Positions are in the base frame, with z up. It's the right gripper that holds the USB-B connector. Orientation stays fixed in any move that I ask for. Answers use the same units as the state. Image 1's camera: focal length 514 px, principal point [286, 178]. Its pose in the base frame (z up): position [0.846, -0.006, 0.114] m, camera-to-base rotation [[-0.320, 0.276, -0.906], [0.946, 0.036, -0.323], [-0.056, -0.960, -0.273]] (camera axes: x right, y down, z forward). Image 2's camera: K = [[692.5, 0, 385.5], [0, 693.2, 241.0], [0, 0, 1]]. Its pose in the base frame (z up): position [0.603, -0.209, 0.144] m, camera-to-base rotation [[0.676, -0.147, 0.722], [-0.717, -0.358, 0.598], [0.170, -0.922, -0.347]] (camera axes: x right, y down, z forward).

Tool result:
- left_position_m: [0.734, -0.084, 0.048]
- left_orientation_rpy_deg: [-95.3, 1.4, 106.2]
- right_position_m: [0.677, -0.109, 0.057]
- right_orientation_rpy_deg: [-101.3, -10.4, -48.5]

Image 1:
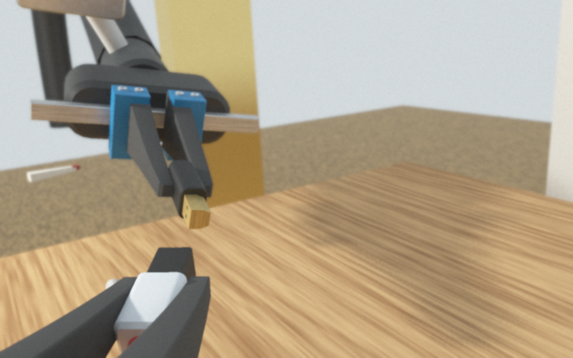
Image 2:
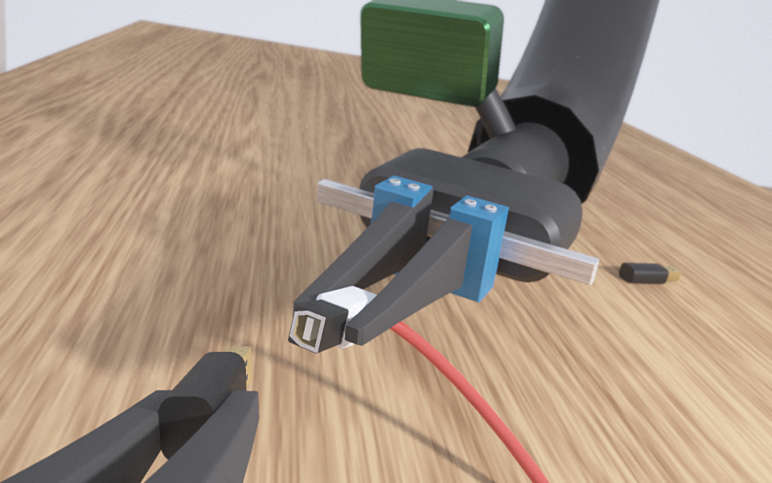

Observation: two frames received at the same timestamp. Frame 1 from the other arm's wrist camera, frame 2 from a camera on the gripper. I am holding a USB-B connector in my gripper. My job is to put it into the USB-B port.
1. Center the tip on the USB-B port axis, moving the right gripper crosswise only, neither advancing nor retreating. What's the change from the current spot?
[0.001, 0.000, 0.003]
